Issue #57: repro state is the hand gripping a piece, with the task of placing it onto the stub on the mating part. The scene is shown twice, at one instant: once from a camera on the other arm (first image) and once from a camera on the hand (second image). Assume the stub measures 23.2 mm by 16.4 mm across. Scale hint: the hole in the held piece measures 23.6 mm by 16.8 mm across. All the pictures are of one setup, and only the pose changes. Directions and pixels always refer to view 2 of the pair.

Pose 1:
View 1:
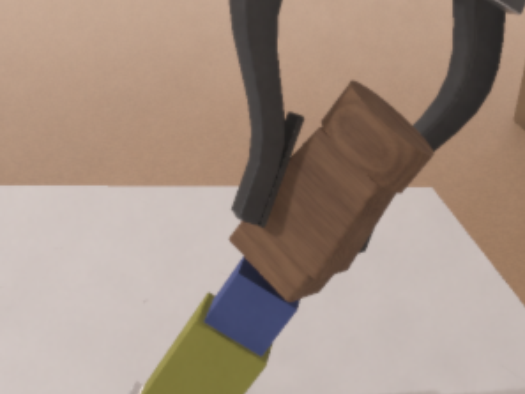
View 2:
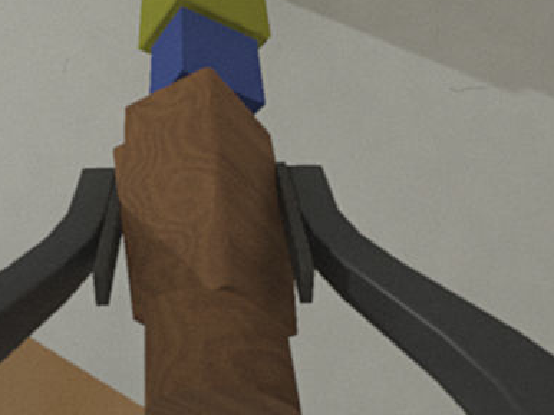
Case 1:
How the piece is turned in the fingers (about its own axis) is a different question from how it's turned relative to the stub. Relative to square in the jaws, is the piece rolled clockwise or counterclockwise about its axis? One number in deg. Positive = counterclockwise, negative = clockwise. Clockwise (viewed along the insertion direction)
31
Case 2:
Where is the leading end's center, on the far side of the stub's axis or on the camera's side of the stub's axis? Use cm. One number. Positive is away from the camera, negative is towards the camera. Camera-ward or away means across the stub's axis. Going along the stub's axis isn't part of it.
-0.10
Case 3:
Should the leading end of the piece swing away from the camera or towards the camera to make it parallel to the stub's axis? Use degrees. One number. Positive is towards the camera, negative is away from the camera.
0
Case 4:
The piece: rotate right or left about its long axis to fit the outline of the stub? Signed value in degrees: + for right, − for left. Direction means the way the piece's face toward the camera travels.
-27

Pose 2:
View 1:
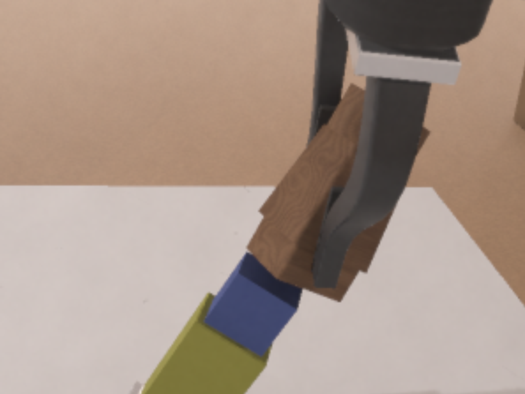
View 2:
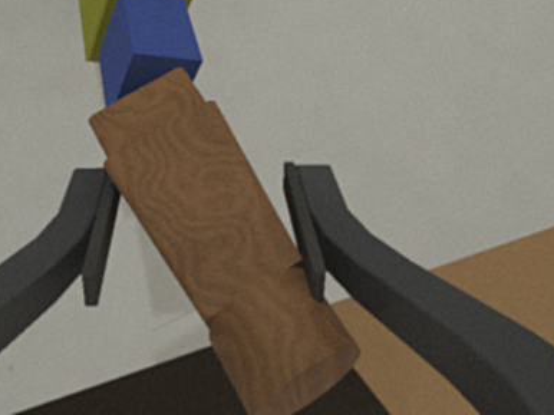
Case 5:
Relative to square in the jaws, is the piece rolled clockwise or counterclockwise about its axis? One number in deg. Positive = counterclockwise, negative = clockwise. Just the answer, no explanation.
11
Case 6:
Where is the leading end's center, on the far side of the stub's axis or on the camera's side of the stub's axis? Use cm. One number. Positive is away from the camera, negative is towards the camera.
0.44
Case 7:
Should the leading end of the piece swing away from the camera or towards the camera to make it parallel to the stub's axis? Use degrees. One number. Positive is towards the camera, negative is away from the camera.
-4
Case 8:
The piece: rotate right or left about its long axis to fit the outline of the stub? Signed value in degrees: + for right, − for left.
32

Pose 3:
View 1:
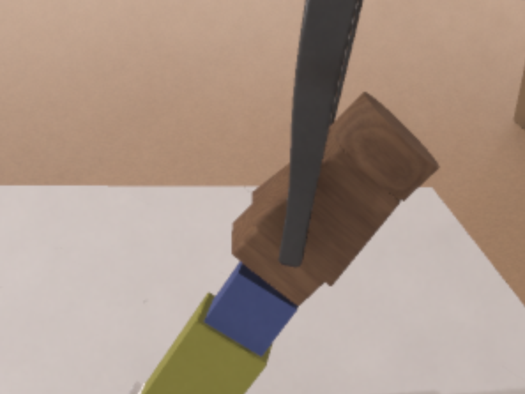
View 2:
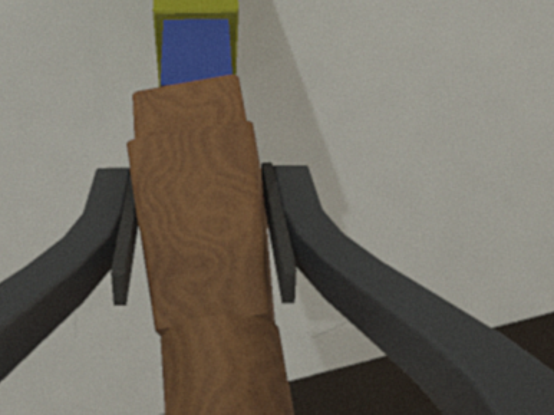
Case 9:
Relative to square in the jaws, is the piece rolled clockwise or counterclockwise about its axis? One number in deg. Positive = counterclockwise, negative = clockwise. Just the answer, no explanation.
8
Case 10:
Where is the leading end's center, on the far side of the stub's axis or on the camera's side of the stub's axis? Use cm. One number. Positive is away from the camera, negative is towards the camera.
-0.49
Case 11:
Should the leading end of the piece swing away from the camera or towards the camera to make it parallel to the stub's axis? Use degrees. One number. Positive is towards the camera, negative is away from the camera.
-10
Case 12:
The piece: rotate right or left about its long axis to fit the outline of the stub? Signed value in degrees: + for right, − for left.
9

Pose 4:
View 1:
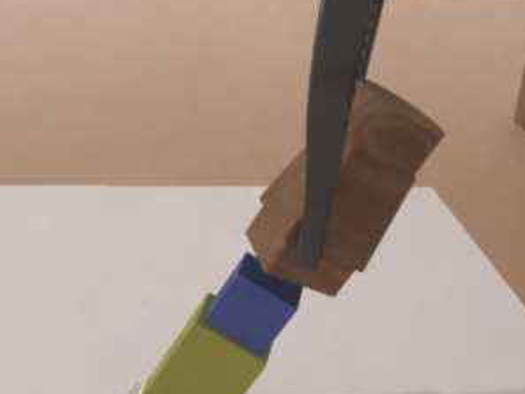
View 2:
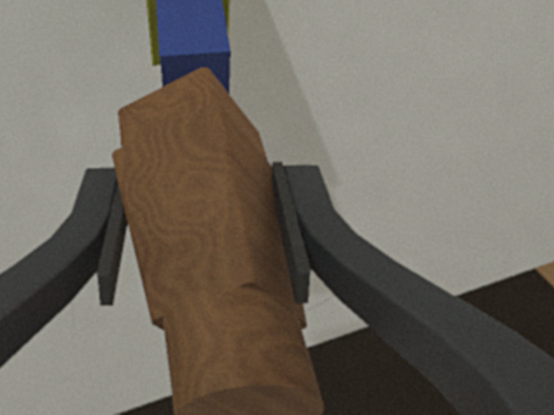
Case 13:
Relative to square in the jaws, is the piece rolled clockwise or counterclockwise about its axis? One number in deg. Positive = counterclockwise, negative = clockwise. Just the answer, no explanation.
27
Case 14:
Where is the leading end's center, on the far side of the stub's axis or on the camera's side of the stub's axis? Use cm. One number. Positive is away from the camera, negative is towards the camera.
0.15
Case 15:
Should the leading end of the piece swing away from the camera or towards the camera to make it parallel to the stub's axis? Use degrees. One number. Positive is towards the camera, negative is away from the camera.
-1
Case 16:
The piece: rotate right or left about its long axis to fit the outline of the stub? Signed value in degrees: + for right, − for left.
27

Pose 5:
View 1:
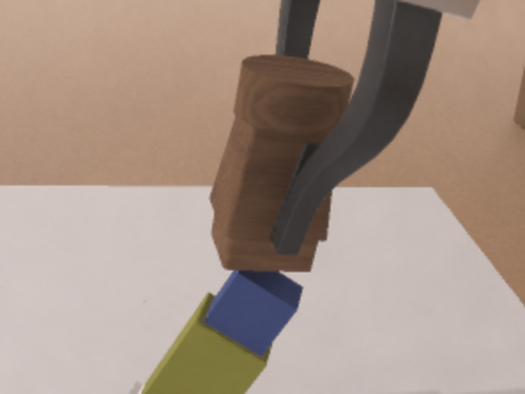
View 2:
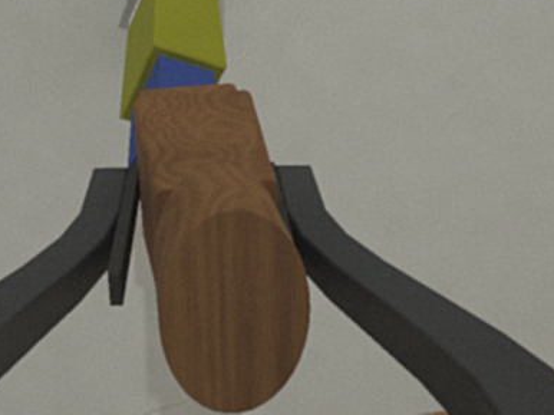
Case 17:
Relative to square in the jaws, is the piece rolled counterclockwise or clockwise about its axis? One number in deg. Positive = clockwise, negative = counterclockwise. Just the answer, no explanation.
-2
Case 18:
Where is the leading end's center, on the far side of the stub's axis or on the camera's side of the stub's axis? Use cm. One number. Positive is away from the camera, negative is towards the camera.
-0.72
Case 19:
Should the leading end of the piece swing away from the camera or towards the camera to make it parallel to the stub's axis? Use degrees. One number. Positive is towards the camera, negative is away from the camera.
20
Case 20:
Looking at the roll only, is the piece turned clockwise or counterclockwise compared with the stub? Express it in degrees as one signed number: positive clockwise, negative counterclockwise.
-24

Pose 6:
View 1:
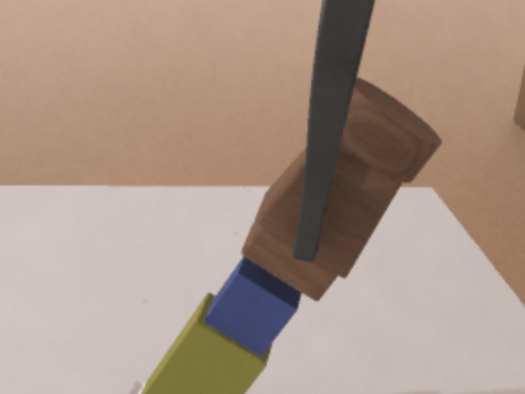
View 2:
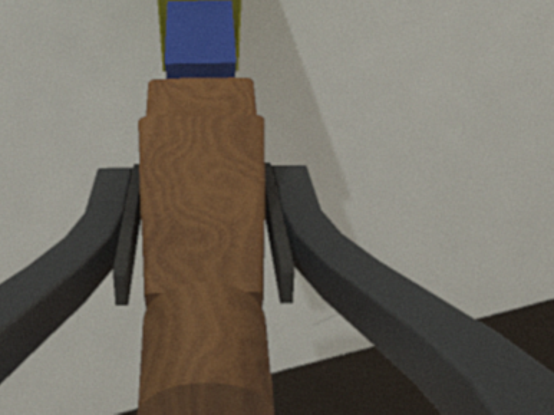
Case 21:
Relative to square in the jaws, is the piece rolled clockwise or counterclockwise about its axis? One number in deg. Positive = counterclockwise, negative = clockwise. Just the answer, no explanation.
0
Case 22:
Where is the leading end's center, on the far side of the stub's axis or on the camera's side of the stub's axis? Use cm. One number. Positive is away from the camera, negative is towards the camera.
0.00
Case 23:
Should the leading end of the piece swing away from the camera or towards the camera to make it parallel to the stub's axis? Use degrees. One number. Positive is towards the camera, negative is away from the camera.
0
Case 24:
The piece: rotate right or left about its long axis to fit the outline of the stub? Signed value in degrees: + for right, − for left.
0
